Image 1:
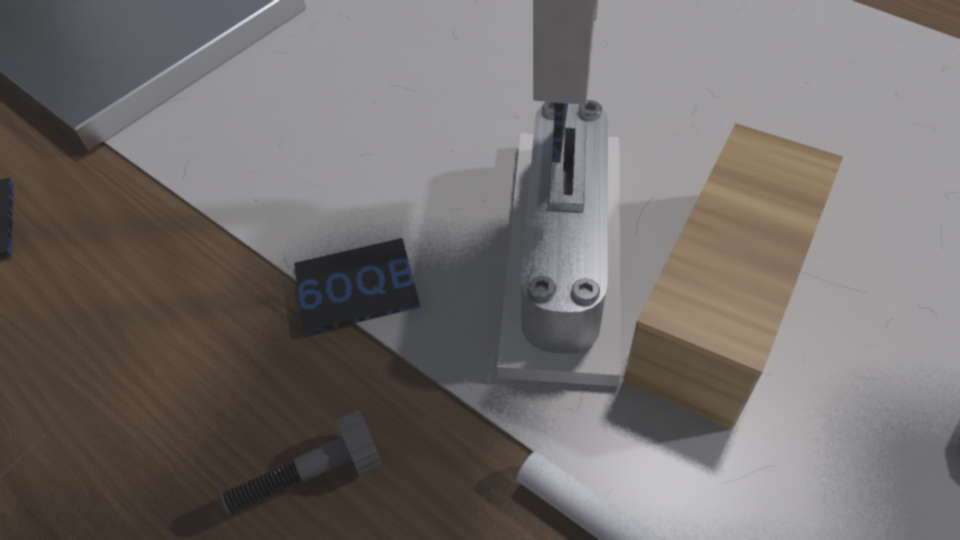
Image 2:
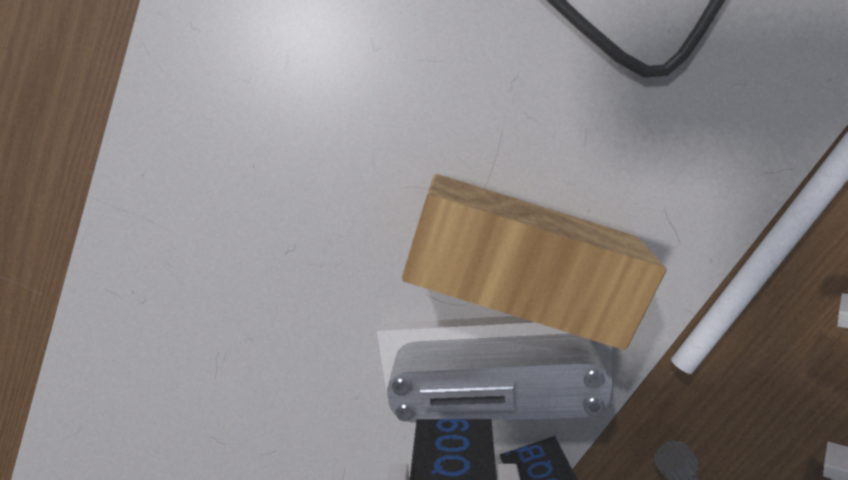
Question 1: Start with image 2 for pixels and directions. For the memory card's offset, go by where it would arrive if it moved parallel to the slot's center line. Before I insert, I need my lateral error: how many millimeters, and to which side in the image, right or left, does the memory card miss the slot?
4.1 mm, left
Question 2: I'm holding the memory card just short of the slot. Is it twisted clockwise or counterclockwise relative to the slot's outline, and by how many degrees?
Clockwise, 3.5 degrees.
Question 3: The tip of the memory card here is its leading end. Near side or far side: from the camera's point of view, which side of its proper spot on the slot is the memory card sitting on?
Far side
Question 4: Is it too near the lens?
No
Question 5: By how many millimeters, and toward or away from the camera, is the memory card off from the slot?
3.1 mm away from the camera.
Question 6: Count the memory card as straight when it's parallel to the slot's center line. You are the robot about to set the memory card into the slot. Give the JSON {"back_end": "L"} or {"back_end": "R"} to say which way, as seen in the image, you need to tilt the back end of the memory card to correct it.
{"back_end": "L"}
